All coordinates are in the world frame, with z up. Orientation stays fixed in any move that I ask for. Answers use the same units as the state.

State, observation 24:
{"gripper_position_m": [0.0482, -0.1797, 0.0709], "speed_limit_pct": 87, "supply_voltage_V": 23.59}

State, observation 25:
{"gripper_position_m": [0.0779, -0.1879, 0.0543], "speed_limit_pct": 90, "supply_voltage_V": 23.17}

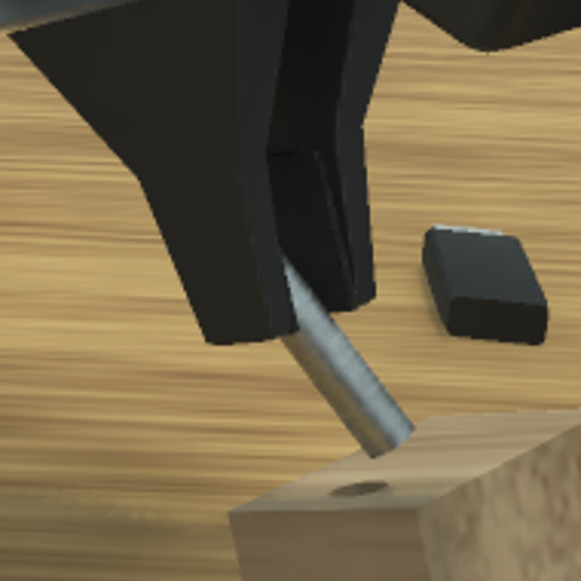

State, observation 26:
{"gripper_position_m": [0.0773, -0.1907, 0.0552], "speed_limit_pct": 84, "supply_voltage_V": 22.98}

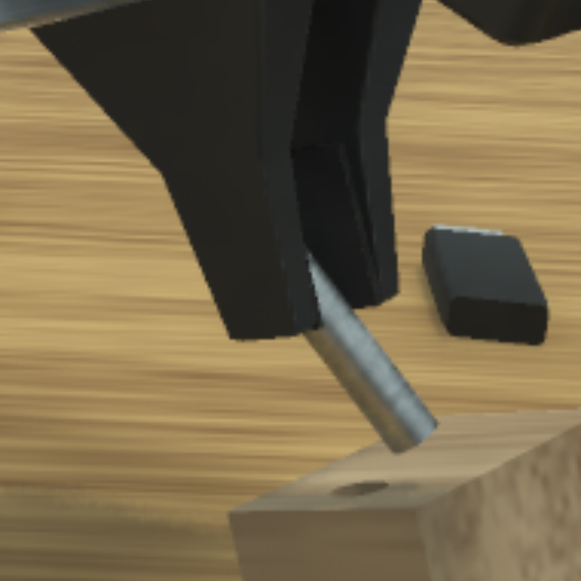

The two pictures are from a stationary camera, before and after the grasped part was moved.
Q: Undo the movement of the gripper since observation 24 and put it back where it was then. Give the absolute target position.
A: [0.0482, -0.1797, 0.0709]
